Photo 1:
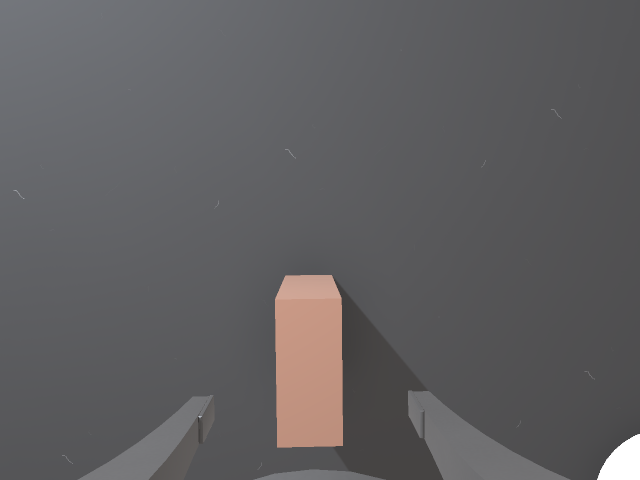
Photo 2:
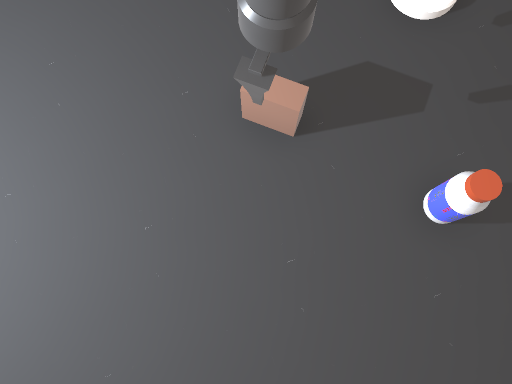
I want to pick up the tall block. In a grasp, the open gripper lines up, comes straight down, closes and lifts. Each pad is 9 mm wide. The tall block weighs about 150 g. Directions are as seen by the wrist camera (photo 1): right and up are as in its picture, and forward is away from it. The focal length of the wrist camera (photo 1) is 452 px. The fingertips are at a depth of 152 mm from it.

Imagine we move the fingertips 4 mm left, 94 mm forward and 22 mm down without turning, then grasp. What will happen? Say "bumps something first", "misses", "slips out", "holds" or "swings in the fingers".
holds
